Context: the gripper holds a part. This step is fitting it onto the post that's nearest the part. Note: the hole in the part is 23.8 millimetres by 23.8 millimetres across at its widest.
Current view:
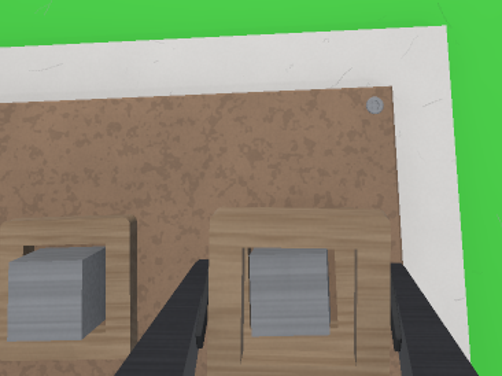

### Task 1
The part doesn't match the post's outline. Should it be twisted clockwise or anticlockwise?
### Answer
anticlockwise
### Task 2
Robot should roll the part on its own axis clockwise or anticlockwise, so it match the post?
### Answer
anticlockwise
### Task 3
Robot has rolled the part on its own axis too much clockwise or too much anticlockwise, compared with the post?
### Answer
clockwise
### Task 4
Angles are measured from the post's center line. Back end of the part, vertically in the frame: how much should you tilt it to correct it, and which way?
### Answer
5.0°, up
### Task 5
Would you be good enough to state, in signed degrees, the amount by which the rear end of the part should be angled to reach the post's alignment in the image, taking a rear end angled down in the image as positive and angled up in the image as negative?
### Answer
-5.0°
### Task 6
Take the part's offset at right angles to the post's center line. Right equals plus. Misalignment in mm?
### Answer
4 mm
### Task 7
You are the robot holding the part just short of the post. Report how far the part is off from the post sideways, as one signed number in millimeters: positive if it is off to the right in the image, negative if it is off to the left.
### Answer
+4 mm
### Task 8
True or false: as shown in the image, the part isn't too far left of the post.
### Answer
True
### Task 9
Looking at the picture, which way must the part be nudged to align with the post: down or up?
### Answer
Down
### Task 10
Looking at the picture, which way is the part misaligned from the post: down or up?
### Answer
Up
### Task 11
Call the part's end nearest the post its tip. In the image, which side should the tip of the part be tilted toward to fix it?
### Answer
Right
